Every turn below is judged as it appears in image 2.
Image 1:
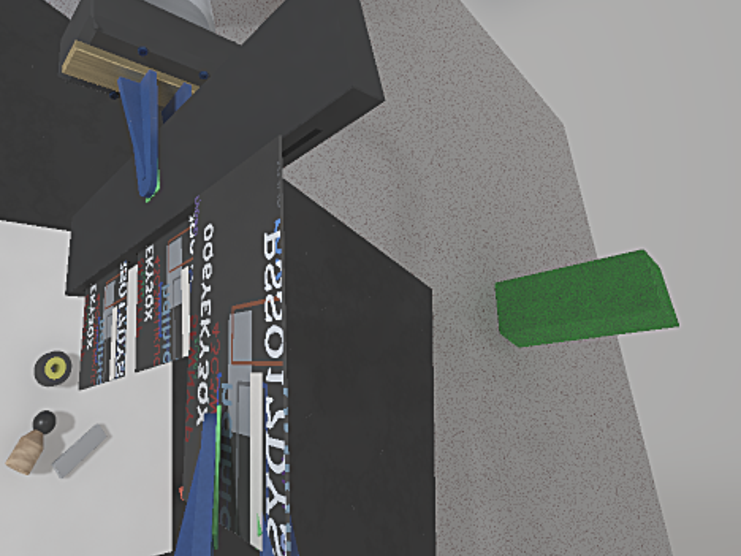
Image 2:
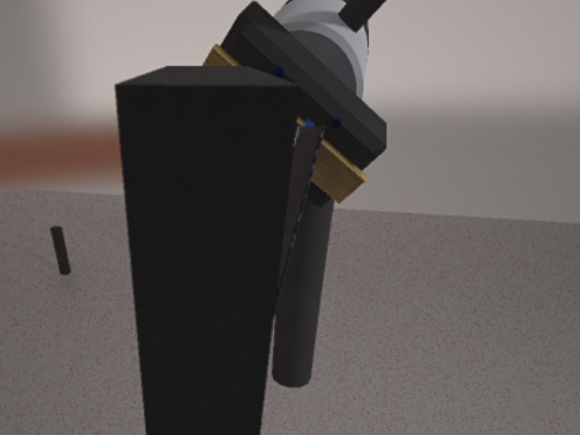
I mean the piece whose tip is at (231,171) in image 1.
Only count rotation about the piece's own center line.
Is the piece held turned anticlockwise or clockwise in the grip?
Anticlockwise

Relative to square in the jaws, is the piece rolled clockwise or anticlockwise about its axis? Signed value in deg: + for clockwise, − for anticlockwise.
-26

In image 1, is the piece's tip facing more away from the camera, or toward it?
Away
